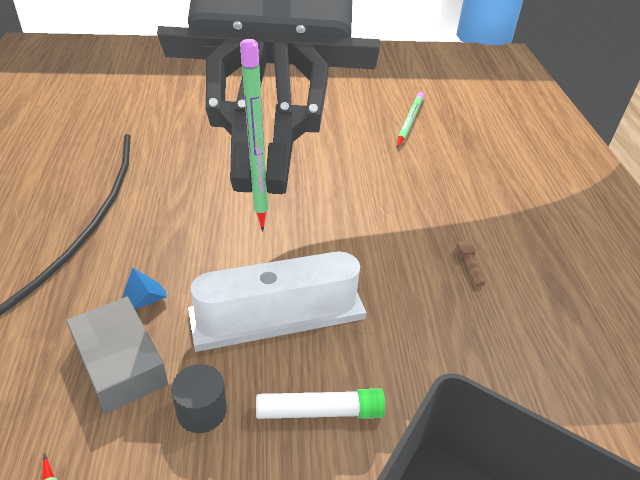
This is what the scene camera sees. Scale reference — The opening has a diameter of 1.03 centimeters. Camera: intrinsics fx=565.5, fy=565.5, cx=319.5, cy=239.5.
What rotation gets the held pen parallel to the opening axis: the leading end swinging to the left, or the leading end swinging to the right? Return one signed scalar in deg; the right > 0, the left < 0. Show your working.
Leading end at [262, 231]
50 mm back along its center line: [257, 155]
If it were straight, that would be at [261, 156]
The difference has a component of 4.1 px to the left
At about 2.02 px/mm, that's 4.1 / 2.02 = 2.0 mm
Its tail end leans asin(2.0 / 50) = 2° that way, so its leading end points to the right
So: -2

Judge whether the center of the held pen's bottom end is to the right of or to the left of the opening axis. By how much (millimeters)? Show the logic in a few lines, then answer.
Leading end at [262, 231], opening at [268, 277]
Gap along the axis ≈ 36.2 mm
Pushed straight in, it lands at [263, 276]
Its miss has a component of 4.7 px to the left
Scale that way ≈ 1.68 px/mm
Offset = 4.7 / 1.68 = 2.8 mm
So: left, 2.8 mm

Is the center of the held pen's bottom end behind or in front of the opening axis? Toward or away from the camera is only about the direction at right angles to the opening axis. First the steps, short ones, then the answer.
Leading end at [262, 231], opening at [268, 277]
Gap along the axis ≈ 36.2 mm
Pushed straight in, it lands at [263, 276]
Its miss has a component of 1.6 px away from the viewer
Scale that way ≈ 1.21 px/mm
Offset = 1.6 / 1.21 = 1.3 mm
So: behind
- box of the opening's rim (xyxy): [259, 271, 276, 284]
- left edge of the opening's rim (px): [259, 278]
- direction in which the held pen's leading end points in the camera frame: [-0.01, 0.74, 0.67]
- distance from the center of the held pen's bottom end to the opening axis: 3.1 mm
